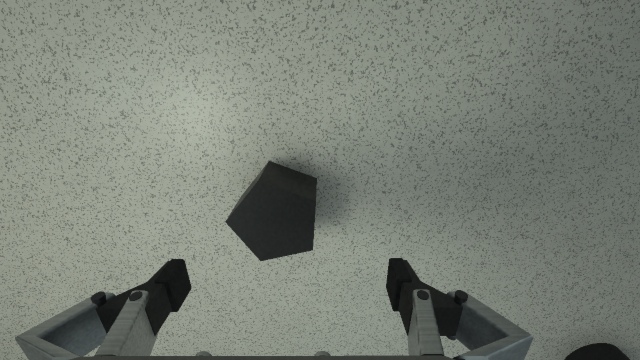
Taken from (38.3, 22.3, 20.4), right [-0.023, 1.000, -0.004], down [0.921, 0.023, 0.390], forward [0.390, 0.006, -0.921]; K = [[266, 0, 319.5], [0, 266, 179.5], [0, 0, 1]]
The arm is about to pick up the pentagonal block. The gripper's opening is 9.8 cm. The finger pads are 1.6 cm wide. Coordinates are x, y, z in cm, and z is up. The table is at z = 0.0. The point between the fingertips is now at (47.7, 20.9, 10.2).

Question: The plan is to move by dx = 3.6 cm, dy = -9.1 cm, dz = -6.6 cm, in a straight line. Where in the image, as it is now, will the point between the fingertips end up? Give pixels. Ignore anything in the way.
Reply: (180, 246)

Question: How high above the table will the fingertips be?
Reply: 3.5 cm

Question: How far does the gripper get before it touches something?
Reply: About 10.8 cm
